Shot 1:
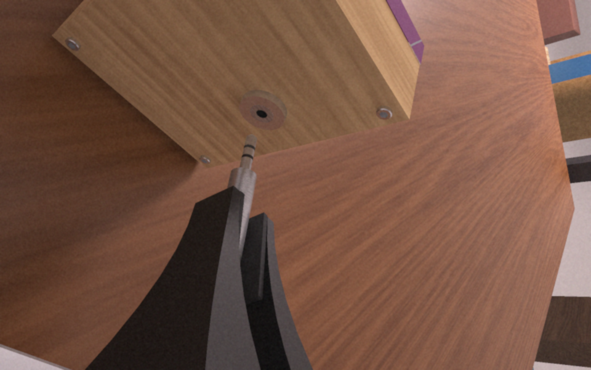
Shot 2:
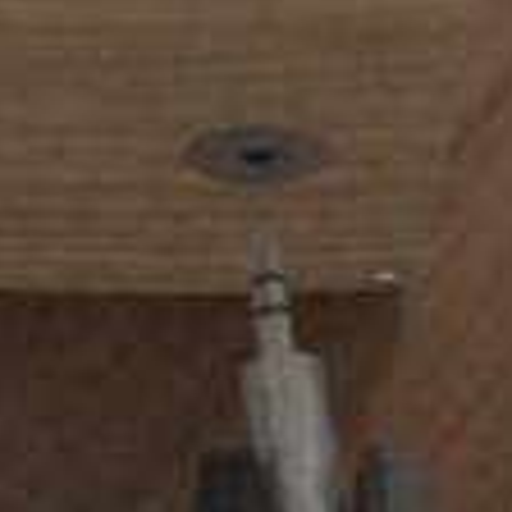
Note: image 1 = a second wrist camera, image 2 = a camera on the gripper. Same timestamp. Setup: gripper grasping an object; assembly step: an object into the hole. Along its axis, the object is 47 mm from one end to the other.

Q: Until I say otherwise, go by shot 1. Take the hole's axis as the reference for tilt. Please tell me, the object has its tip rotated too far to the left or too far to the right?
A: Too far to the left.

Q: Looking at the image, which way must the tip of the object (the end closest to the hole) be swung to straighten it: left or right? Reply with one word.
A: right

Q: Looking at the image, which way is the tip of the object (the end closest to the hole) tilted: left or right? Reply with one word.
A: left
